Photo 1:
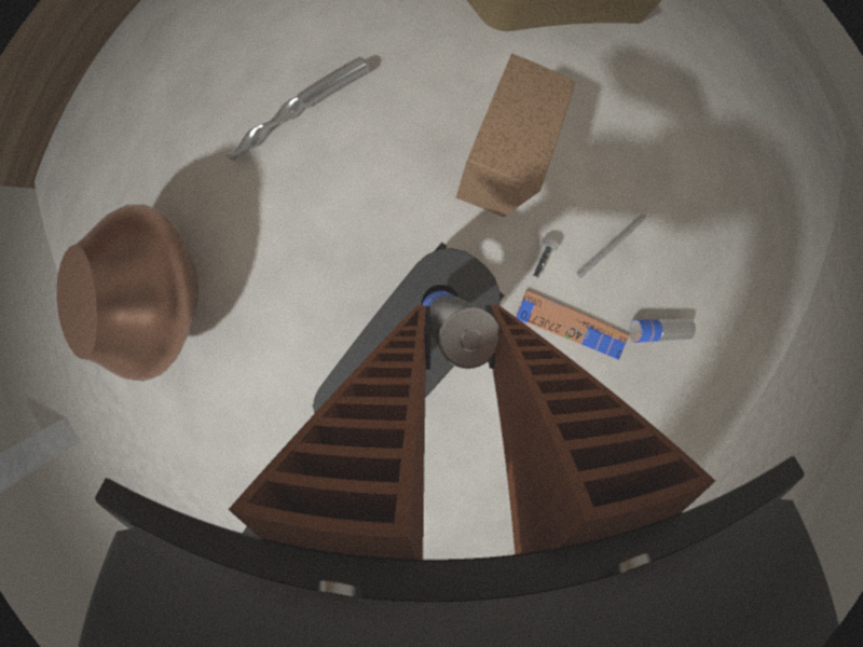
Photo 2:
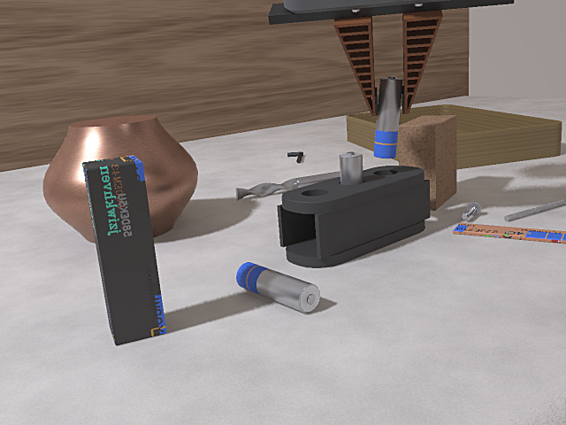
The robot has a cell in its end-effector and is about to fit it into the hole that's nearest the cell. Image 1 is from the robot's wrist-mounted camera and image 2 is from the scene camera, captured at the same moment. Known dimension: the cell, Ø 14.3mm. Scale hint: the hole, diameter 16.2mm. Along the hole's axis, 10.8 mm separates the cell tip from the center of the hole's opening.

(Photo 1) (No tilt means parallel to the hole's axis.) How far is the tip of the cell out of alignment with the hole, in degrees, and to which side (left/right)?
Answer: 7 degrees, left
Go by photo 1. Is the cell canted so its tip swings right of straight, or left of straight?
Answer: Left
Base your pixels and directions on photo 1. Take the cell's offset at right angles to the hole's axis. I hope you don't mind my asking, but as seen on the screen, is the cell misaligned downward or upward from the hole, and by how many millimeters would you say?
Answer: Downward, 1.0 mm
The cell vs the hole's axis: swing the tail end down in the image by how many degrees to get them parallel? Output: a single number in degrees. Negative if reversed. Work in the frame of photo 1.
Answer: 0
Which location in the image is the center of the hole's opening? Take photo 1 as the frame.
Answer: [440, 304]
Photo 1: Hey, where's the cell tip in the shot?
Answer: [440, 309]
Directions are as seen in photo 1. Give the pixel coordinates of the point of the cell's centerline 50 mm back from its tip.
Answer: [470, 339]
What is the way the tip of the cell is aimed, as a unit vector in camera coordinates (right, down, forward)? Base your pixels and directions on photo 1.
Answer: [-0.11, -0.18, 0.98]
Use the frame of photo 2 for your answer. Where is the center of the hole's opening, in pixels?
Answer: [385, 172]
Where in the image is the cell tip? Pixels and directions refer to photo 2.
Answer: [384, 156]
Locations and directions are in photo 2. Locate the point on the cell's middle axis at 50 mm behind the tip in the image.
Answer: [391, 78]
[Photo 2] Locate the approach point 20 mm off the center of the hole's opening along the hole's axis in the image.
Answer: [384, 142]
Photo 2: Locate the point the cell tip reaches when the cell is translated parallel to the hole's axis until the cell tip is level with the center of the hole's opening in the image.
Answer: [385, 172]
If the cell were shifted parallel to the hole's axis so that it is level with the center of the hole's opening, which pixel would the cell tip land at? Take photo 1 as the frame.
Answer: [440, 306]
